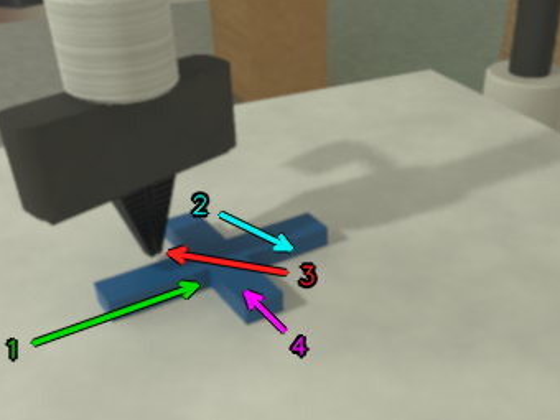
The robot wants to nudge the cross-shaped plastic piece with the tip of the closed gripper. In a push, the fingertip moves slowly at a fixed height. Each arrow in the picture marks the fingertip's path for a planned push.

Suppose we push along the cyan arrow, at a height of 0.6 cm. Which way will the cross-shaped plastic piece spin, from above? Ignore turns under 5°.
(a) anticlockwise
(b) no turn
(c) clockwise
c
